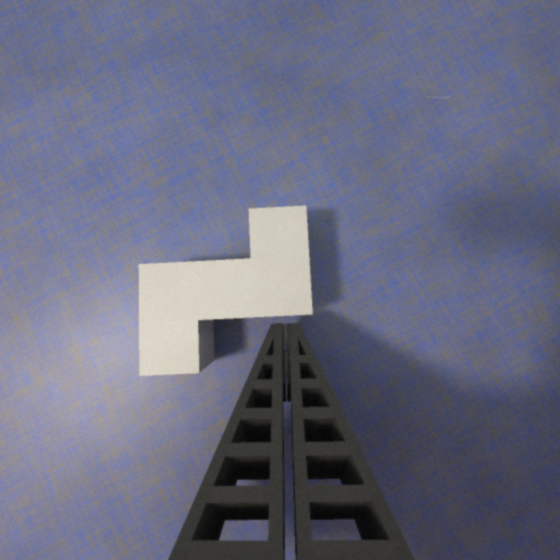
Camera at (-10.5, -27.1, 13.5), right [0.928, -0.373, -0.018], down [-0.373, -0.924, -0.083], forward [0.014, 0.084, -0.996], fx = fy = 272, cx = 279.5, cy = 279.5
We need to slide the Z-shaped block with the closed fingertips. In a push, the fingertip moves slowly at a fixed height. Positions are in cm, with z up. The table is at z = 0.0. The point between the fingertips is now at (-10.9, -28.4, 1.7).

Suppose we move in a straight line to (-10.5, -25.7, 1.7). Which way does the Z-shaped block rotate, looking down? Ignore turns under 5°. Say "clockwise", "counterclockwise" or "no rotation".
counterclockwise

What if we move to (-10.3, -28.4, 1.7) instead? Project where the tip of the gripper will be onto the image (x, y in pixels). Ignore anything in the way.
(299, 328)

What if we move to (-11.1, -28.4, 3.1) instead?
(281, 339)

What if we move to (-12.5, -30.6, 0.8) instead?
(272, 389)
